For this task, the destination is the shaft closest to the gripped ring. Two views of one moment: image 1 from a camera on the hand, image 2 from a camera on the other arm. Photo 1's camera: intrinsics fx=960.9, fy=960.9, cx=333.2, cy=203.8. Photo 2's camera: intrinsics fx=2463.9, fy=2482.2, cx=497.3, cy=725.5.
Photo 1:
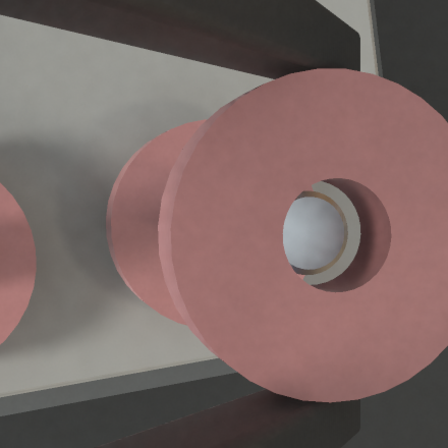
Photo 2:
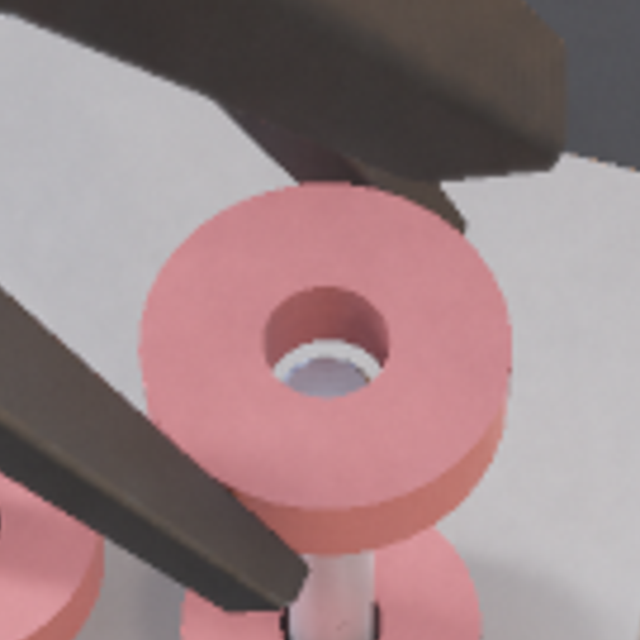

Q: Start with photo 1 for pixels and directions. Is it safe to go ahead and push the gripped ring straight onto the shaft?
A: Yes. It's lined up and straight, so push it straight on.
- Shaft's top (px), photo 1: (310, 233)
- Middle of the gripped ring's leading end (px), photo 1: (311, 232)
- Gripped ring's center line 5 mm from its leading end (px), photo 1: (325, 233)
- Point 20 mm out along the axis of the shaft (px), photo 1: (374, 239)
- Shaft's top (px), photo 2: (326, 396)
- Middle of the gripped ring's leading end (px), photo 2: (328, 394)
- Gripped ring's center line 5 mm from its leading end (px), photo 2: (327, 366)
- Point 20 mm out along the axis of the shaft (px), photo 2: (324, 278)
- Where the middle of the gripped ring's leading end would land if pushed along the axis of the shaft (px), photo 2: (328, 395)
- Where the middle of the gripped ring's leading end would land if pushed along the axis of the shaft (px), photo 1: (310, 232)
